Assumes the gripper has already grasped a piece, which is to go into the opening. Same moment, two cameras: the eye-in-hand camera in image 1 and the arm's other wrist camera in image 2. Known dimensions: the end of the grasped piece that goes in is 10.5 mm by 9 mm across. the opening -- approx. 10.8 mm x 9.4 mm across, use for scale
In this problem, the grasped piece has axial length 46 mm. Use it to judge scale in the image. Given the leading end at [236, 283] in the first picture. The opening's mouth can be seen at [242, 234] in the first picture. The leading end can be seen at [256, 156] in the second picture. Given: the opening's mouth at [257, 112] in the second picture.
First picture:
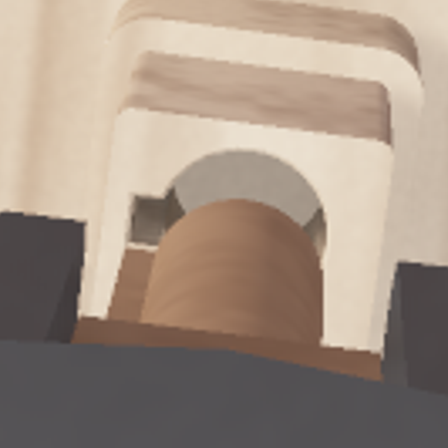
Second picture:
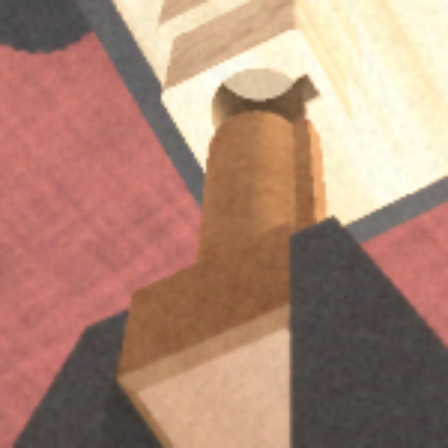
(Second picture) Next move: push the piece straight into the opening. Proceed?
Yes. It's lined up and straight, so push it straight in.
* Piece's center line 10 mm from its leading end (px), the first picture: [230, 335]
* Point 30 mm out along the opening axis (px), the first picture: [221, 389]
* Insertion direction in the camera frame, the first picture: [-0.03, -0.21, 0.98]
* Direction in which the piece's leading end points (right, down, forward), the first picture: [-0.03, -0.21, 0.98]
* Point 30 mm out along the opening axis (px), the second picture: [255, 244]
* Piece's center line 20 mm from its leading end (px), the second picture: [254, 251]
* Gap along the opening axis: 11.0 mm
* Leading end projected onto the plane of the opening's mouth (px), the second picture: [257, 113]
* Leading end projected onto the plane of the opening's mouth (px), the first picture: [243, 233]
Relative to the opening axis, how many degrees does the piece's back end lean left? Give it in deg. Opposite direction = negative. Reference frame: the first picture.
0.0
